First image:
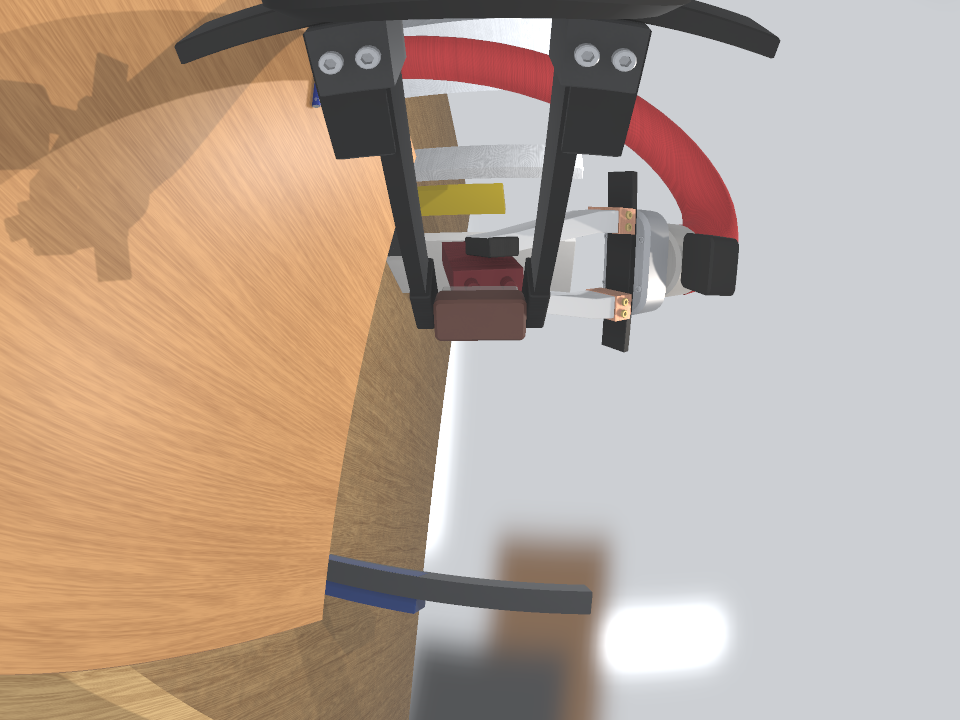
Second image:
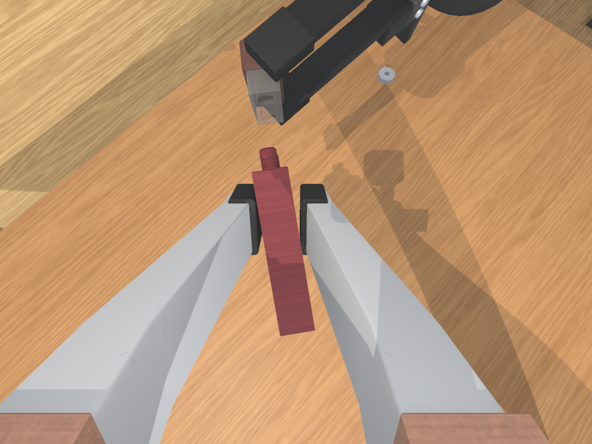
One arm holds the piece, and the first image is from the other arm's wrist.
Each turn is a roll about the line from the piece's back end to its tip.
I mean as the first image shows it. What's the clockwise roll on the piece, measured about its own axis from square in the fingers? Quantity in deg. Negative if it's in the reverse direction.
0
